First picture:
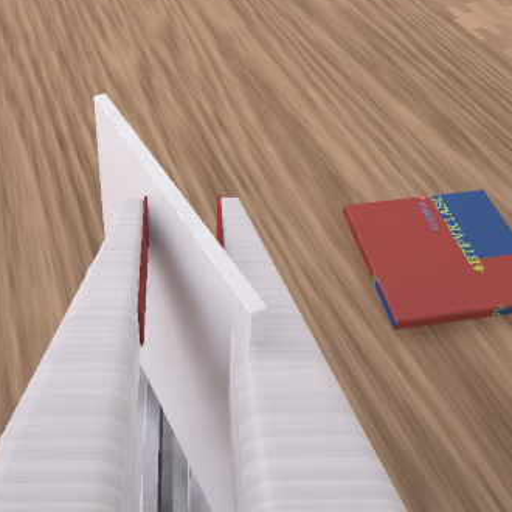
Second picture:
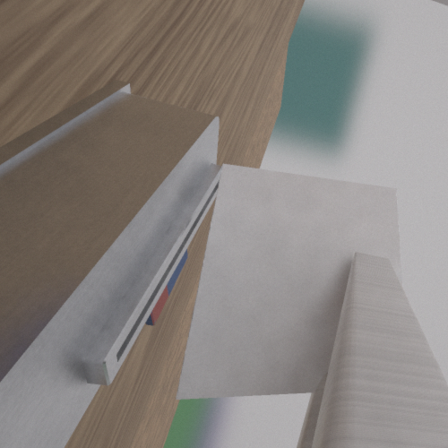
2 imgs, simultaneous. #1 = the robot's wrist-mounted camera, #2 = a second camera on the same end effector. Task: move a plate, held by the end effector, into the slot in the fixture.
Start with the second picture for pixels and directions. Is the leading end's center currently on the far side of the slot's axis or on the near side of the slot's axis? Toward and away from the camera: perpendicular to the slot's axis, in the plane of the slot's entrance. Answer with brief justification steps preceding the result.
The second picture: leading end at [202, 264], slot at [181, 246]
The first picture: leading end at [166, 403], slot at [166, 399]
Let g be the gap along the axis, d the offset away from the second picture's camera, and s the offset downward in the second picture
s ≈ 3.8 mm
In the second picture it looks 6.8 mm out along the axis: 0.97 g + 0.25 d = 6.8
In the first picture it looks -0.1 mm across the axis (right is positive): 0.81 d + 0.58 s = -0.1
Solving: g = 7.7 mm, d = -2.8 mm
Answer: near side
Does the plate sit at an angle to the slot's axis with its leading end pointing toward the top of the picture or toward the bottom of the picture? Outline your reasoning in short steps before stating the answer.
Leading end at [202, 264]
50 mm back along its center line: [365, 274]
If it were straight, that would be at [367, 294]
The difference has a component of 20.2 px toward the top of the picture
At about 3.21 px/mm, that's 20.2 / 3.21 = 6.3 mm
Its tail end leans asin(6.3 / 50) = 7° that way, so its leading end points toward the bottom of the picture
Answer: down
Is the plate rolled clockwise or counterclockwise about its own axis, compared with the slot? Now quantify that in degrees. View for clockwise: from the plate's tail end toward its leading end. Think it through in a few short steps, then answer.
Across its leading end, its midline runs from [176, 398] to [222, 165]
Matched to the slot, that would run from [171, 386] to [221, 192]
So it's rolled about 26° counterclockwise
Answer: counterclockwise, 26°
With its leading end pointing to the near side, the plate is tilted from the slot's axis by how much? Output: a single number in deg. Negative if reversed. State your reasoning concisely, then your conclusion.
Leading end at [202, 264]
50 mm back along its center line: [365, 274]
If it were straight, that would be at [367, 294]
The difference has a component of 3.6 px to the far side
At about 0.73 px/mm, that's 3.6 / 0.73 = 4.9 mm
Its tail end leans asin(4.9 / 50) = 6° that way, so its leading end points to the near side
Answer: 6
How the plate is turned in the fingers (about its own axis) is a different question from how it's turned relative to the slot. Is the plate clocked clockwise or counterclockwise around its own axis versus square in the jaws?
counterclockwise
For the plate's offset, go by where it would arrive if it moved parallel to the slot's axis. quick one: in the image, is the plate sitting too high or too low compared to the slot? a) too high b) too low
b
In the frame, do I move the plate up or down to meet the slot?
up
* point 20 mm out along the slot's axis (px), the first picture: [165, 353]
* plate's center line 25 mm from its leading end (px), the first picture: [164, 325]
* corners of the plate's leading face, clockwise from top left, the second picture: [222, 163], [222, 167], [176, 398], [175, 399]
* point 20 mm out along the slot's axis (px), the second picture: [250, 259]
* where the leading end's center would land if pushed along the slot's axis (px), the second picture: [174, 259]
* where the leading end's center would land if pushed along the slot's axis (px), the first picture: [167, 420]
